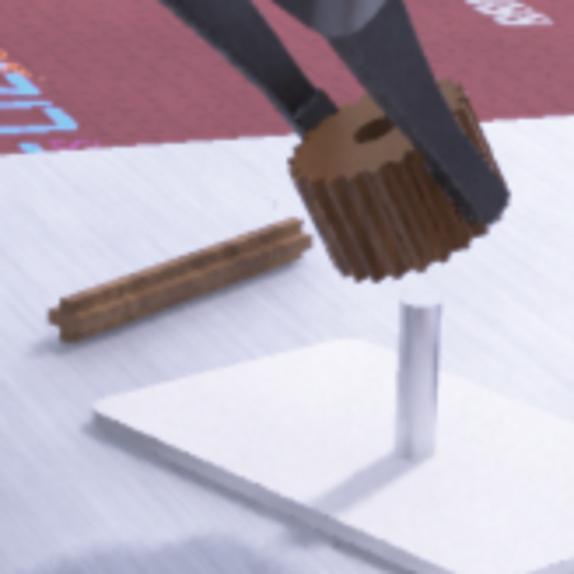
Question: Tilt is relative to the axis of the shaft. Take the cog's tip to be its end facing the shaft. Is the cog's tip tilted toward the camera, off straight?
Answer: No.
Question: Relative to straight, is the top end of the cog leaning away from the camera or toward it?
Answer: It leans 10 degrees toward the camera.
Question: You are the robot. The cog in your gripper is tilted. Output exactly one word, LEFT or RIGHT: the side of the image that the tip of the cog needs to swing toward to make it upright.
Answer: LEFT
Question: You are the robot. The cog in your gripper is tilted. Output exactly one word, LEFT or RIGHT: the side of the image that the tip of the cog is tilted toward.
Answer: RIGHT
